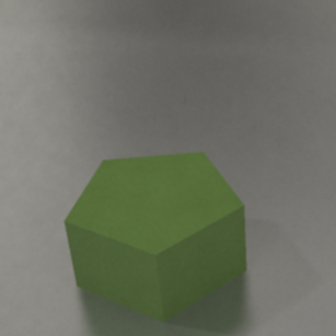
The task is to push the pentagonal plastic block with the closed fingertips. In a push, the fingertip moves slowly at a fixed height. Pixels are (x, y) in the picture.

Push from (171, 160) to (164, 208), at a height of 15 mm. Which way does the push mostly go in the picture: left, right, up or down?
down

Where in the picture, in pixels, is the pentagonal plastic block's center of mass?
(158, 229)

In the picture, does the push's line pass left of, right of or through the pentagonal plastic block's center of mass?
Through it

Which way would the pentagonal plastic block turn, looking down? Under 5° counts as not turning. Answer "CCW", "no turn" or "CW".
no turn
